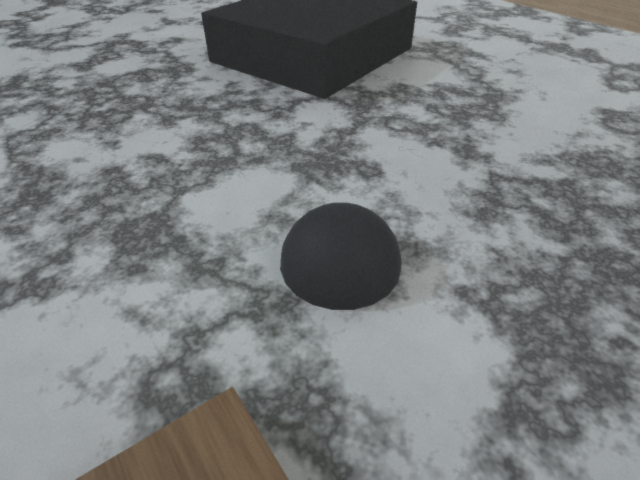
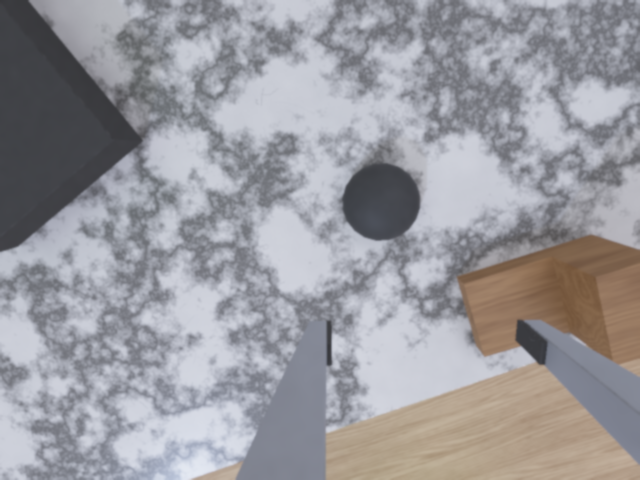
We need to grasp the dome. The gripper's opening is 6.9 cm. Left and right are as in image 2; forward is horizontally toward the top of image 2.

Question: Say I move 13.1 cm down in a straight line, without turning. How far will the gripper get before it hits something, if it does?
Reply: All the way
